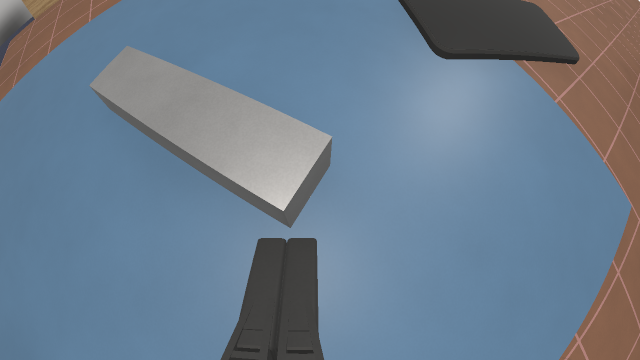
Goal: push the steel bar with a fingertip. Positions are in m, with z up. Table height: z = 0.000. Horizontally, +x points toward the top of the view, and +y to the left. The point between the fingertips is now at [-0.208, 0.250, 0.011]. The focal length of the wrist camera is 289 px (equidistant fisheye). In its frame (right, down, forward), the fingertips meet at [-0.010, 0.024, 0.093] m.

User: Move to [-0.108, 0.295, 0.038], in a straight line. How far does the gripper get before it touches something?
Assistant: About 0.009 m

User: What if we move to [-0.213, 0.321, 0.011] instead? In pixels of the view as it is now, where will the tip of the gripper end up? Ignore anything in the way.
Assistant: [112, 252]

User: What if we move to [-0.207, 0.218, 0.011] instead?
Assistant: [386, 247]
